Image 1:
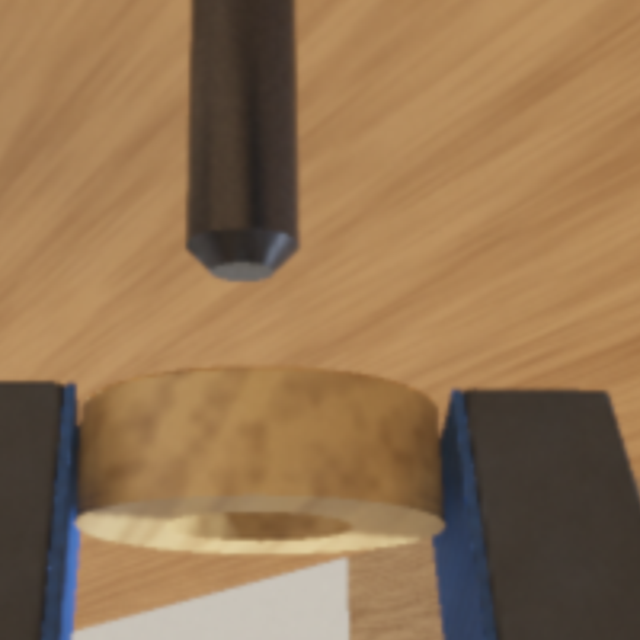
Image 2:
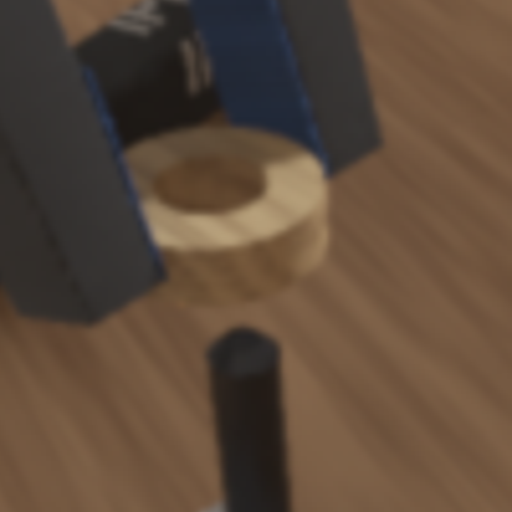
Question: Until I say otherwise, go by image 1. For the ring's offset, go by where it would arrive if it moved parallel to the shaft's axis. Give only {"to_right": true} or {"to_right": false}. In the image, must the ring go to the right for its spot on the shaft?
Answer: {"to_right": false}
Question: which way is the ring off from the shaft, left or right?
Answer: right
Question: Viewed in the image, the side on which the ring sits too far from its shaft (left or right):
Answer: Right
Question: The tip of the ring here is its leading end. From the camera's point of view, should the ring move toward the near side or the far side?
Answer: Toward the far side.
